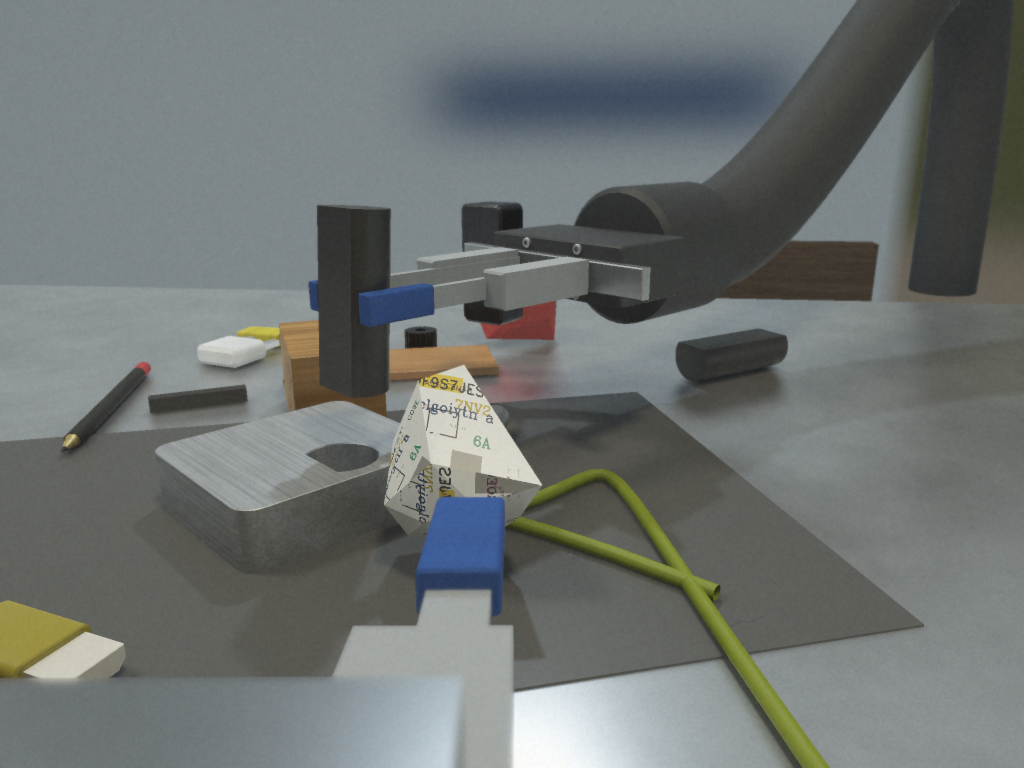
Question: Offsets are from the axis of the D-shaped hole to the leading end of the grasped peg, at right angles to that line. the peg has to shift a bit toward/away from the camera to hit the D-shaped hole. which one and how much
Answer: toward, 4.2 mm
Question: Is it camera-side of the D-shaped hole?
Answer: No.
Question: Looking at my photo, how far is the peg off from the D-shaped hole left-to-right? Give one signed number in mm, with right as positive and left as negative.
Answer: +6.8 mm
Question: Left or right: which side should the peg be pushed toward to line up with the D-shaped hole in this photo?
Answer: left
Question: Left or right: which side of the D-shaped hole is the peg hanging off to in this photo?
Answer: right
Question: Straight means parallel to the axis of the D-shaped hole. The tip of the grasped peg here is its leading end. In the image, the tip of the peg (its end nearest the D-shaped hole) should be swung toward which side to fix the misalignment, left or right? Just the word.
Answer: right
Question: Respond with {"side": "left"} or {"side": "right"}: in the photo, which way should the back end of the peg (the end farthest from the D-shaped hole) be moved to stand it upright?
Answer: {"side": "left"}
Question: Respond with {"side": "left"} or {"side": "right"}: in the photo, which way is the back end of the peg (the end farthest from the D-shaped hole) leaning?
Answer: {"side": "right"}
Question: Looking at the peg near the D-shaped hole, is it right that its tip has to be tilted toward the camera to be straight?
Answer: No
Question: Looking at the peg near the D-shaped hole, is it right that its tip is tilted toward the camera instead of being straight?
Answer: Yes
